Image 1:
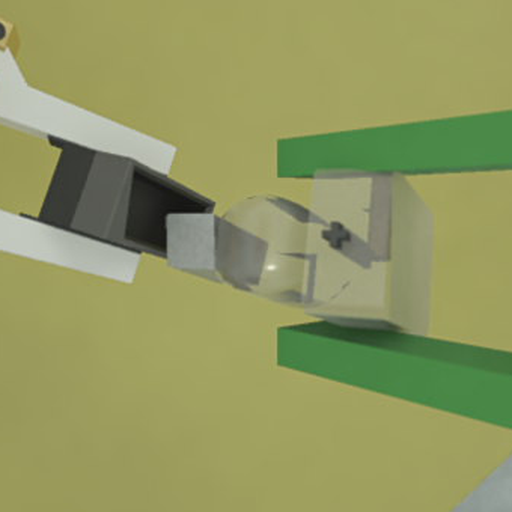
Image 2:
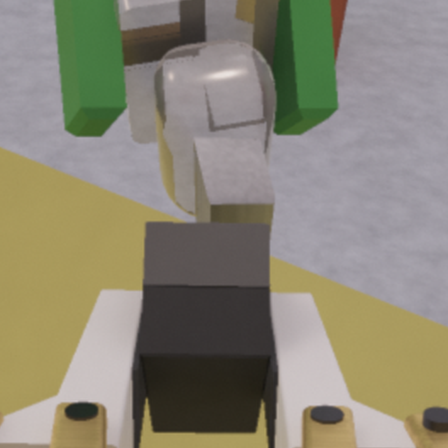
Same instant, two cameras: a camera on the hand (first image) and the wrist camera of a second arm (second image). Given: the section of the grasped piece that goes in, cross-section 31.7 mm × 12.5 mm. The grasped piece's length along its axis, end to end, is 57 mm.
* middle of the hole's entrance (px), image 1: (167, 218)
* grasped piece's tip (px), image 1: (194, 252)
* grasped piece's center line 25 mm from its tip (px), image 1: (281, 255)
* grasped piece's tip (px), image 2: (240, 240)
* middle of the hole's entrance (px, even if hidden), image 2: (206, 277)
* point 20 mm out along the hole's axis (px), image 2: (208, 183)
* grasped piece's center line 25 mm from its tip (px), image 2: (214, 132)
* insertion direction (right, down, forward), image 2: [-0.01, 0.94, -0.35]
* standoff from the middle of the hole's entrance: 9.6 mm
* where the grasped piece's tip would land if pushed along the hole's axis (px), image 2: (240, 285)
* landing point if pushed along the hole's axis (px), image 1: (166, 243)
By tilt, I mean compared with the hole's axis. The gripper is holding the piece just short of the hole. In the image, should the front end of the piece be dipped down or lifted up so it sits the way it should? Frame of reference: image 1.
up
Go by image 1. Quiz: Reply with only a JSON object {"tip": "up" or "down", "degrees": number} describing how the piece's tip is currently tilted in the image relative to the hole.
{"tip": "down", "degrees": 12.2}
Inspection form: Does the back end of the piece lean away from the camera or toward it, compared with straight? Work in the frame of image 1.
The back end leans 1.6° away from the camera.
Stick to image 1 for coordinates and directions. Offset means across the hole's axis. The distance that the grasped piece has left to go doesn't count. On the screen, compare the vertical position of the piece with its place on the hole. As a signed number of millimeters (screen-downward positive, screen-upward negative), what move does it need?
-6.6 mm
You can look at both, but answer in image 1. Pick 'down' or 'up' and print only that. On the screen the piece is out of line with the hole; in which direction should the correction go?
up
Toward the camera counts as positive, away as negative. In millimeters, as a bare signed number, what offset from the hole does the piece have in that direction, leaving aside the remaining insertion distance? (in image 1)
-2.8
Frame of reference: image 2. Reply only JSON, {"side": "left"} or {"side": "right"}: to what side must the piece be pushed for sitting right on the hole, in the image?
{"side": "left"}
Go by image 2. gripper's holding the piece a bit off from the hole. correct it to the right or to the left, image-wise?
to the left
